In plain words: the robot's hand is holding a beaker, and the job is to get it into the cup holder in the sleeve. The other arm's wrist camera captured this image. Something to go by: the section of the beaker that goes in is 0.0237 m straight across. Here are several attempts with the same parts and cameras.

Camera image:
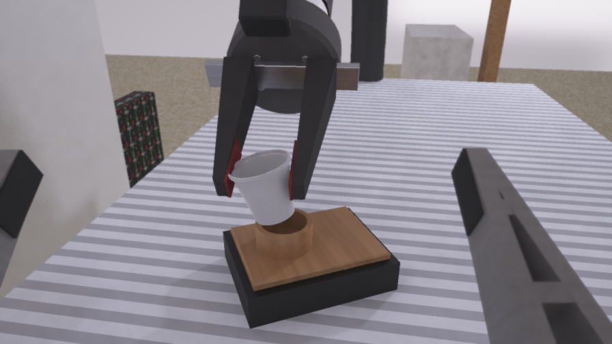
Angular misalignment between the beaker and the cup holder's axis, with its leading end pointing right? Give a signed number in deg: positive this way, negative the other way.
14
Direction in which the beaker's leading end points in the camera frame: [0.25, 0.88, 0.40]

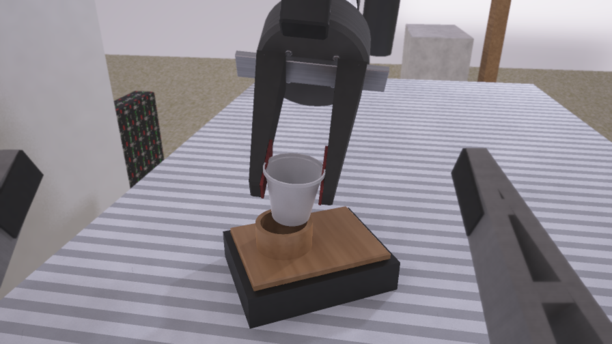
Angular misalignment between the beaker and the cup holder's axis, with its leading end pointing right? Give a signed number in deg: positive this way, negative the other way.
-4
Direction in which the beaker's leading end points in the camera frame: [-0.08, 0.85, 0.51]

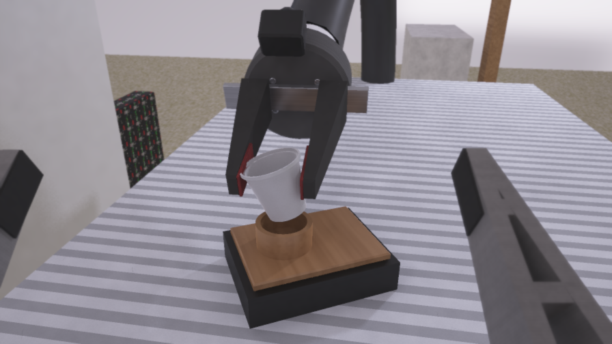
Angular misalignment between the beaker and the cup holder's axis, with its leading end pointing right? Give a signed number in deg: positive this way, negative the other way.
17
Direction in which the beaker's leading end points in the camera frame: [0.30, 0.87, 0.39]
